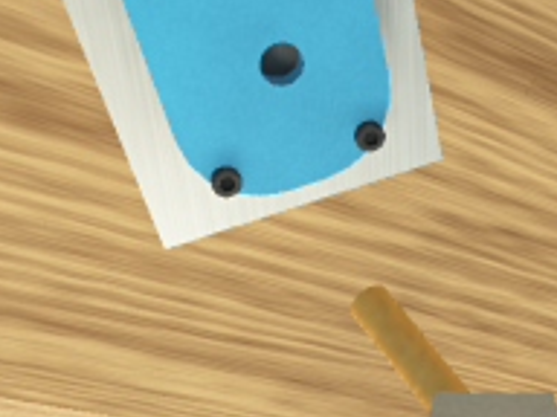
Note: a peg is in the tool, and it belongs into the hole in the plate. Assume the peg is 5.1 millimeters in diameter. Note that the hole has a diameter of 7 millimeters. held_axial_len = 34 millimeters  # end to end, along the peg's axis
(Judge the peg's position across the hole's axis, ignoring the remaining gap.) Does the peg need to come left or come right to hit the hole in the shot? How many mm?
Right, 4.7 mm
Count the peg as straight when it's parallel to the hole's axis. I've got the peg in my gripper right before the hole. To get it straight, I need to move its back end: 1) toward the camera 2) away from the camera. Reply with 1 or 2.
1
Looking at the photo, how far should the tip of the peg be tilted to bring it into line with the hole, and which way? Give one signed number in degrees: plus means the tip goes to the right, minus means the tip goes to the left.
9°
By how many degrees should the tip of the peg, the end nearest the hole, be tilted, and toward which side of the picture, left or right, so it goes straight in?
9° to the right
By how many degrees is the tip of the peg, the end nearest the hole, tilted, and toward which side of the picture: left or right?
9° to the left
